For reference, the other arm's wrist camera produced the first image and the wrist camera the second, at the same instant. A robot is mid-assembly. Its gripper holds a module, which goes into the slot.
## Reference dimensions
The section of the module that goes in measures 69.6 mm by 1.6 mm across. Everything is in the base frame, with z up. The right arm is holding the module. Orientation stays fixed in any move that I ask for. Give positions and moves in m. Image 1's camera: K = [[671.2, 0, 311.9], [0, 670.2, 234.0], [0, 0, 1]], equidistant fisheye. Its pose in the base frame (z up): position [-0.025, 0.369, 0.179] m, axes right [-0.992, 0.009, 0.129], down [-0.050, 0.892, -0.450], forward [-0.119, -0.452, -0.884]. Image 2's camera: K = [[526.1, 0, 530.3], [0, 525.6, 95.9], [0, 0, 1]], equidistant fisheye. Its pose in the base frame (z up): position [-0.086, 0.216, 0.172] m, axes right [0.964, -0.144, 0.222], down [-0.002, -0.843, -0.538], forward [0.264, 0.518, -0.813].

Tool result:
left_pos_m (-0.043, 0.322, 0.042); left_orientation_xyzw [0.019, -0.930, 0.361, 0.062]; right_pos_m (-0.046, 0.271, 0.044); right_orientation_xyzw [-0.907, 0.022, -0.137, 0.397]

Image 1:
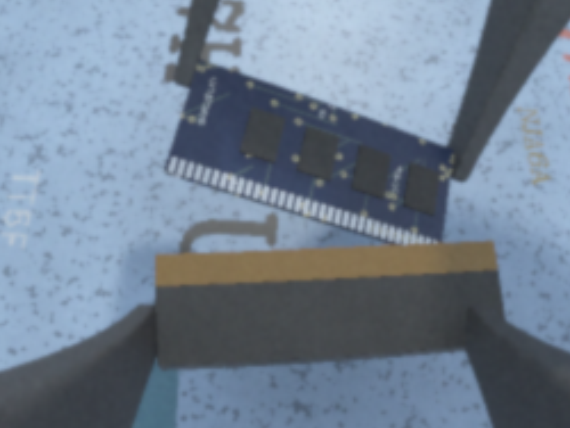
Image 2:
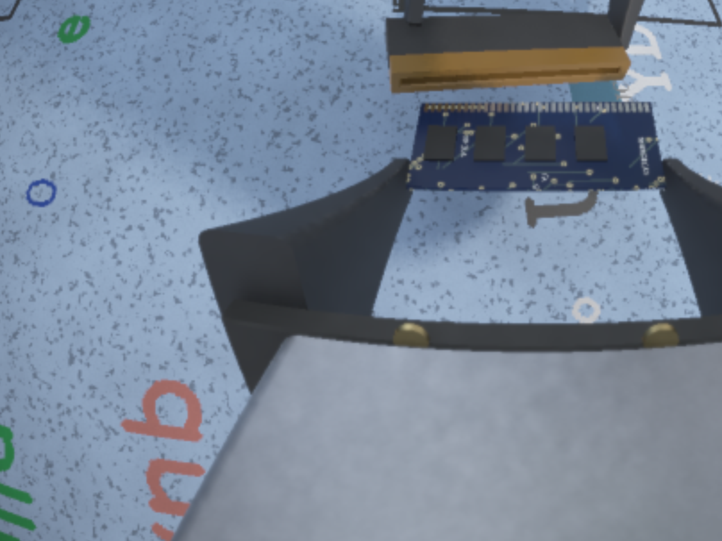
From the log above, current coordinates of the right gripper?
(-0.046, 0.271, 0.044)
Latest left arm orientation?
[0.019, -0.930, 0.361, 0.062]
